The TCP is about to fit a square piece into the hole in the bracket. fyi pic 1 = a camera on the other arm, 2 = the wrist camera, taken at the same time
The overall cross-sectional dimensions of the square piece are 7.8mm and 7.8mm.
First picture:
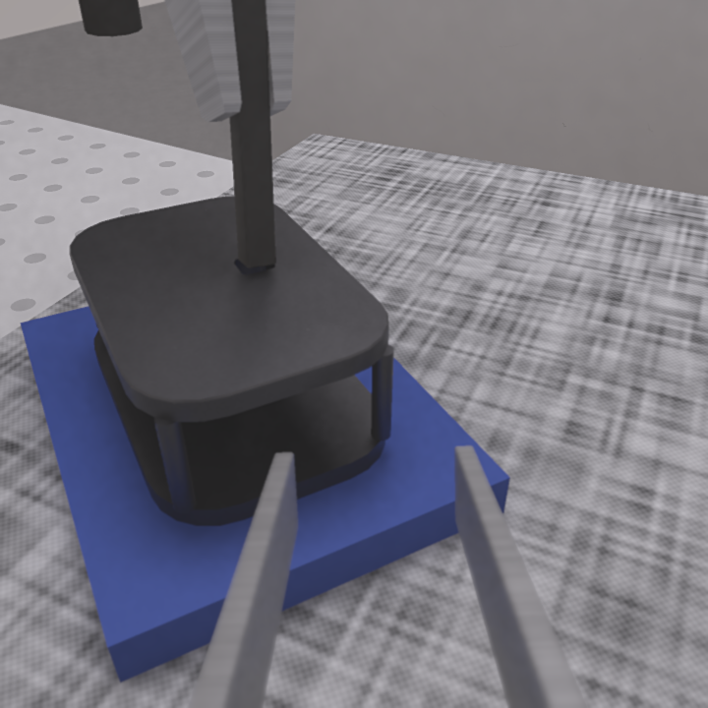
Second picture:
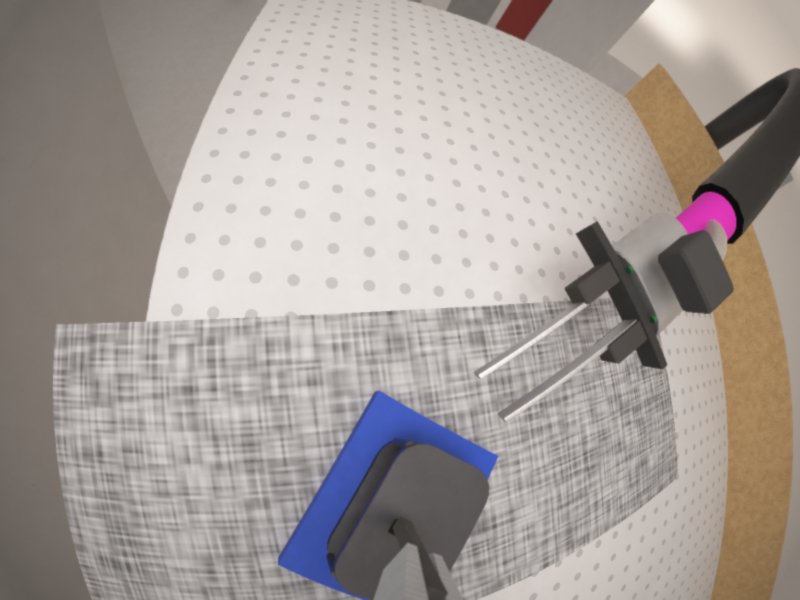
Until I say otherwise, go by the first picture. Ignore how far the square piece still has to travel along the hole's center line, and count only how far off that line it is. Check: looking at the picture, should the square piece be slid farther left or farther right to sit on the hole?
Farther left
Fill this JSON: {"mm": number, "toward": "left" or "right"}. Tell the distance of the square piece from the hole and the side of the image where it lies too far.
{"mm": 0.8, "toward": "right"}
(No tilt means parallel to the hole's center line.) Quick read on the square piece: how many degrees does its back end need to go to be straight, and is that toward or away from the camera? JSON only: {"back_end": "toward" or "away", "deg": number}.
{"back_end": "toward", "deg": 10}
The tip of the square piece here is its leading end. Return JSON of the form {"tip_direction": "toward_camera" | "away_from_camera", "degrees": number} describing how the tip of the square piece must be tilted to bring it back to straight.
{"tip_direction": "away_from_camera", "degrees": 10}
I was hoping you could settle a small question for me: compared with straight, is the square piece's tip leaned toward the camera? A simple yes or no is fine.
Yes
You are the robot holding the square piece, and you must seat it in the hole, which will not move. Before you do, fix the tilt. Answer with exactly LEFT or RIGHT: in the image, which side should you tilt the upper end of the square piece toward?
LEFT
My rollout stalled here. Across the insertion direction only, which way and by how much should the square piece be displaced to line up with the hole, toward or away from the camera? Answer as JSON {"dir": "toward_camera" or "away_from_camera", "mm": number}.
{"dir": "away_from_camera", "mm": 2.8}
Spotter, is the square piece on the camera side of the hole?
Yes
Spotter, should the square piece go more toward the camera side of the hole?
No
